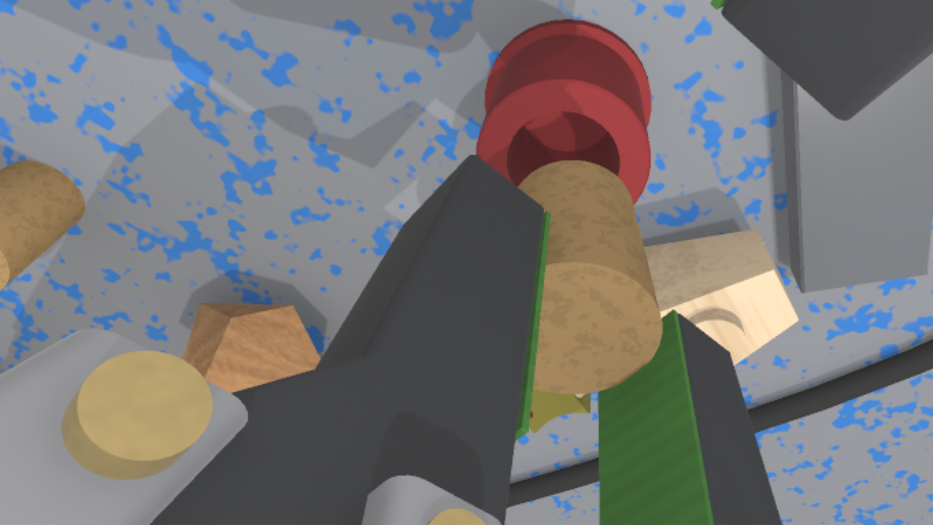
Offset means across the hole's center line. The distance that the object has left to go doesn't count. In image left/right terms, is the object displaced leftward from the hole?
No
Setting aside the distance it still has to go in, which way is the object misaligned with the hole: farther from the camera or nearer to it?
Nearer
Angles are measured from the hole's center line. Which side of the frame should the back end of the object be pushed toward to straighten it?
Left
